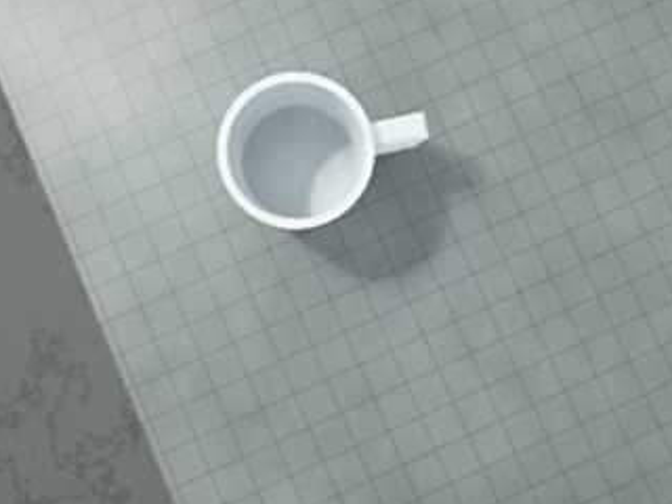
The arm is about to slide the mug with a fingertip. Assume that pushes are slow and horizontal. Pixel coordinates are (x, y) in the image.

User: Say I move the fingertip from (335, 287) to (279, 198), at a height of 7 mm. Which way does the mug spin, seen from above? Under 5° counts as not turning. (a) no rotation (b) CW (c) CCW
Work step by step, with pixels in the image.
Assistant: In the image, it goes mostly up.
The center of mass is at (309, 155).
The push's line passes left of the center of mass.
Pushing up, left of the center of mass, turns it clockwise.
Answer: b
